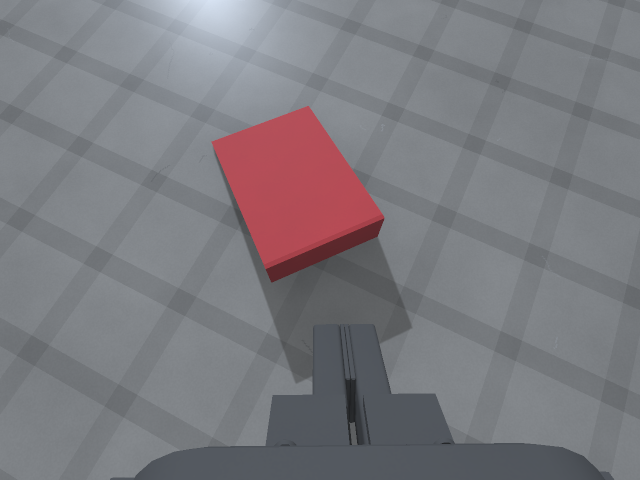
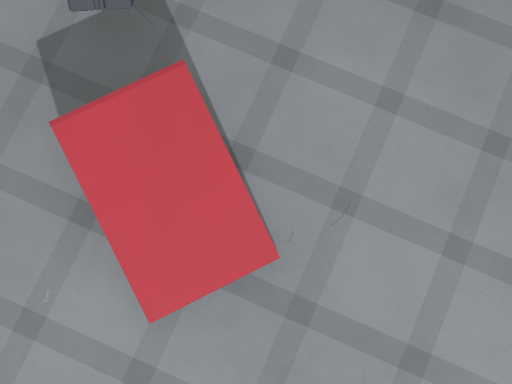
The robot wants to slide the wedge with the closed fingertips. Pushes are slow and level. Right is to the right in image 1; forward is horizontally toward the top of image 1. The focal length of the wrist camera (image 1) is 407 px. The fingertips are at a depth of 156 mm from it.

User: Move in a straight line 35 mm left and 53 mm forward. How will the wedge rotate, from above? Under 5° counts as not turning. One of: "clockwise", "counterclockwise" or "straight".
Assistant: clockwise

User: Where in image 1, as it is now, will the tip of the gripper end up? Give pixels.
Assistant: (260, 215)

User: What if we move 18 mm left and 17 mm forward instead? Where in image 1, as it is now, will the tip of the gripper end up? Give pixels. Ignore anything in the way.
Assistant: (297, 299)
